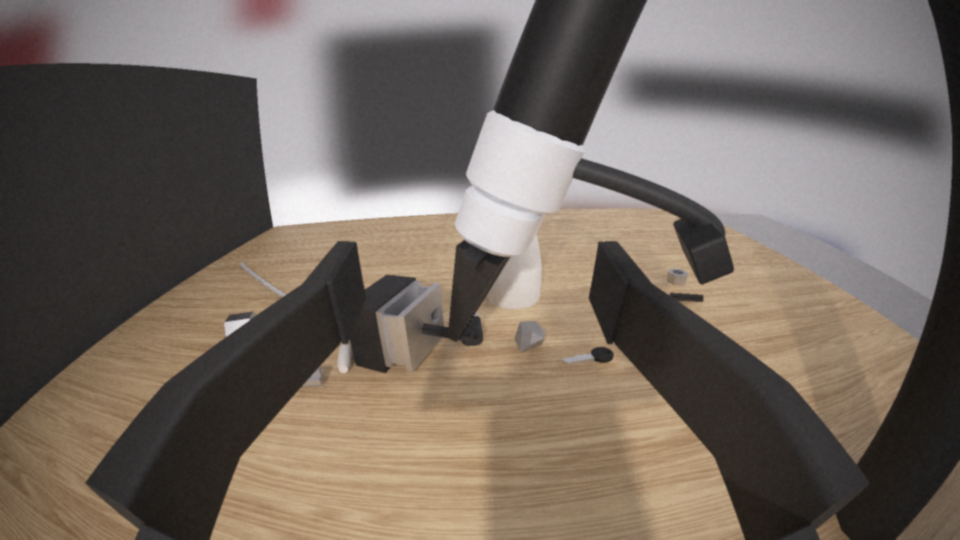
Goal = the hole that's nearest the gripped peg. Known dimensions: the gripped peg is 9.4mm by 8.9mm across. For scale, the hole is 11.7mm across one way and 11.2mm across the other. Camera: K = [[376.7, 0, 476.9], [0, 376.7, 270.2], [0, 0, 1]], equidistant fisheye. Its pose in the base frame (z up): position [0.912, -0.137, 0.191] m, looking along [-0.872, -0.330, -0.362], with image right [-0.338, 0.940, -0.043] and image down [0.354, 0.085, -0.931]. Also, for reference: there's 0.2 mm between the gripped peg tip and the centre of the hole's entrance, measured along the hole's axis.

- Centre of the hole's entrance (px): (423, 328)
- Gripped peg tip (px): (423, 328)
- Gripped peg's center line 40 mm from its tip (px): (467, 335)
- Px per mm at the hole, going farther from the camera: 0.5
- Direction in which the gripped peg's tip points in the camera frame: [-0.94, -0.08, 0.33]
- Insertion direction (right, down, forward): [-0.94, -0.08, 0.33]
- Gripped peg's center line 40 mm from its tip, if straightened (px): (467, 335)
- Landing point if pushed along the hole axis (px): (423, 328)
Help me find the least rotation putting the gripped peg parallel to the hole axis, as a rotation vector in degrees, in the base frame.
[0, 0, 0]
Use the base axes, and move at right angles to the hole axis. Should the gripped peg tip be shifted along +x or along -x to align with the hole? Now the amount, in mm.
-x, 0.4 mm
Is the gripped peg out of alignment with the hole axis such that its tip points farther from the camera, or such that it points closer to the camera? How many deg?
0°
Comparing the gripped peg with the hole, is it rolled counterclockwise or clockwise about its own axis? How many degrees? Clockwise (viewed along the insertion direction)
Hard to tell from this view: probably between 34° clockwise and 9° counterclockwise. I'd look again from closer, or from another side.
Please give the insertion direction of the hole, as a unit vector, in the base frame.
[0.00, -1.00, 0.00]
